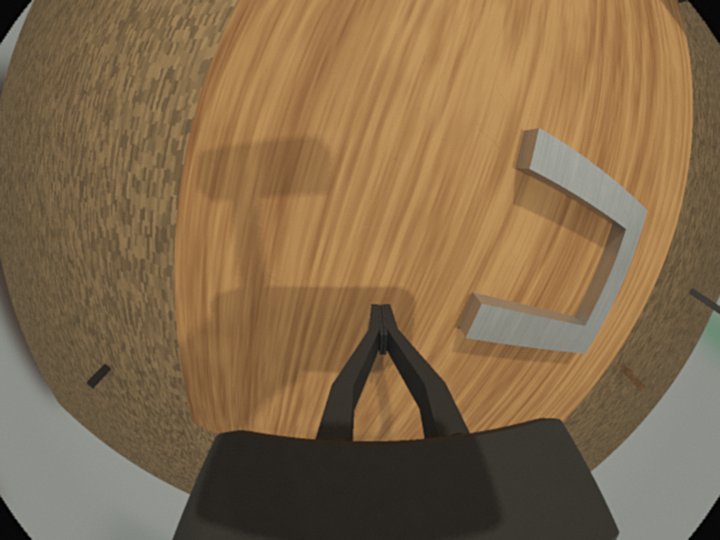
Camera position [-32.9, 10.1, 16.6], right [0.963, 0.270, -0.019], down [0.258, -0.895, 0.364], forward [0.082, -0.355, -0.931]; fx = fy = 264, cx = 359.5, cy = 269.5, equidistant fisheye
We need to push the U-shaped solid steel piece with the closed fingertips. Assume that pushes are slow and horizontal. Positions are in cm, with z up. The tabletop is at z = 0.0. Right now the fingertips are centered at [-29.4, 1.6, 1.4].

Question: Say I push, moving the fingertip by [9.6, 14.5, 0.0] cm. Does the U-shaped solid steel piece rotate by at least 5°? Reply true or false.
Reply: true
